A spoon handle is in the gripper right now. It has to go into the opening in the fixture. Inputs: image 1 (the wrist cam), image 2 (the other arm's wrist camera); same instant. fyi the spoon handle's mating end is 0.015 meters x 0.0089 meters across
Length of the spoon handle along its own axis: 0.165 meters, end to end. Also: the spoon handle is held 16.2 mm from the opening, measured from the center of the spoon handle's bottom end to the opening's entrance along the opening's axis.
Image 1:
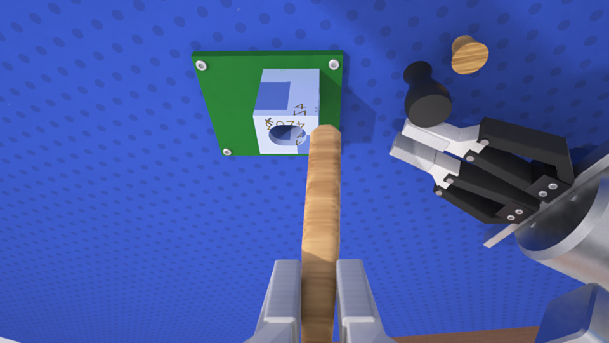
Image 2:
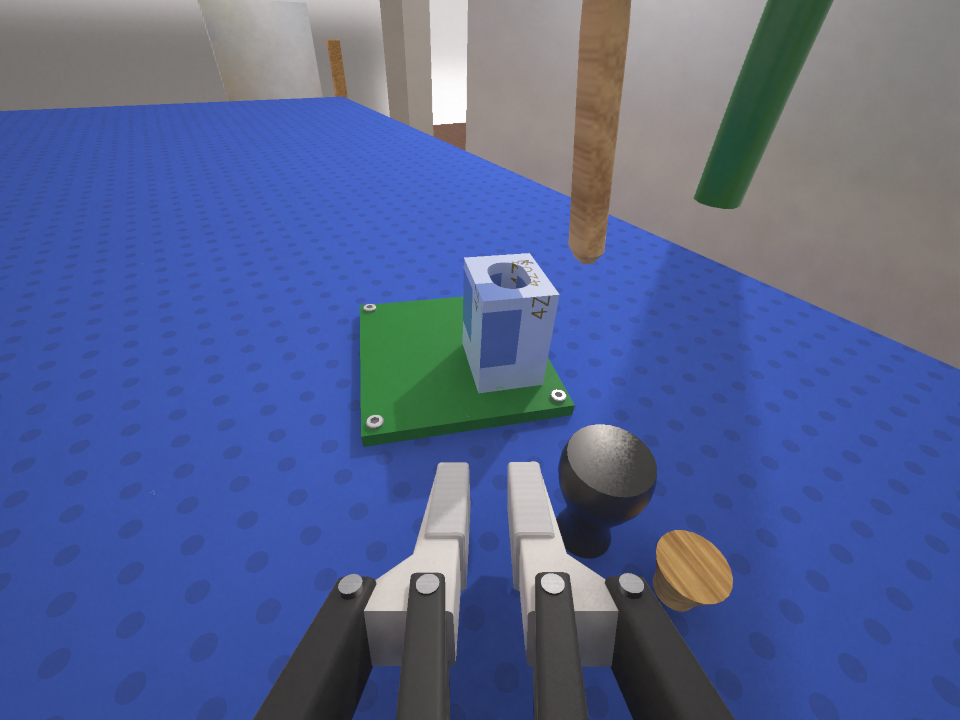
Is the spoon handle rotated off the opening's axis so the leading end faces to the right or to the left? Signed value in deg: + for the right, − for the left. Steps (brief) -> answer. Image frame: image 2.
Leading end at x=585, y=258
50 mm back along its center line: x=599, y=86
If it were straight, that would be at x=622, y=85
The difference has a component of 23.5 px to the left
At about 3.83 px/mm, that's 23.5 / 3.83 = 6.1 mm
Its tail end leans asin(6.1 / 50) = 7° that way, so its leading end points to the right
So: +7
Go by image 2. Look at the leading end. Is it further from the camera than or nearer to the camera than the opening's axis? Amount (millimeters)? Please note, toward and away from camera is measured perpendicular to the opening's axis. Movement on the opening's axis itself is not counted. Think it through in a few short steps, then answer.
Image 2: leading end at x=585, y=258, opening at x=508, y=274
Image 1: leading end at x=325, y=128, opening at x=287, y=135
Let g be the gap along the axis, d the offset away from image 2's camera, and s the offset to the right in image 2
s ≈ 26.8 mm
In image 2 it looks 7.5 mm out along the axis: 0.88 g + 0.47 d - 0.04 s = 7.5
In image 1 it looks 18.5 mm across the axis (right is positive): -0.97 d + 0.25 s = 18.5
Solving: g = 16.2 mm, d = -12.2 mm
So: 12.2 mm nearer
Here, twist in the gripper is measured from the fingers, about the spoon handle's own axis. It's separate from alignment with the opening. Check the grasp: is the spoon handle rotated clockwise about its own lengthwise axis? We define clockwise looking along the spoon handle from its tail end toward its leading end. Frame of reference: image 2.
No
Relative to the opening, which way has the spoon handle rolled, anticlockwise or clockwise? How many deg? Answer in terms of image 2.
3° anticlockwise
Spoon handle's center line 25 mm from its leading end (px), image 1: x=324, y=169
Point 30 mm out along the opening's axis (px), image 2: x=515, y=198
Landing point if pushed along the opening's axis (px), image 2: x=576, y=299
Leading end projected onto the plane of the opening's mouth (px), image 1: x=325, y=108
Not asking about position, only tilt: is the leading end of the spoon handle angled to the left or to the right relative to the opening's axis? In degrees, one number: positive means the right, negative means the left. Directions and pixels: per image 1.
+1
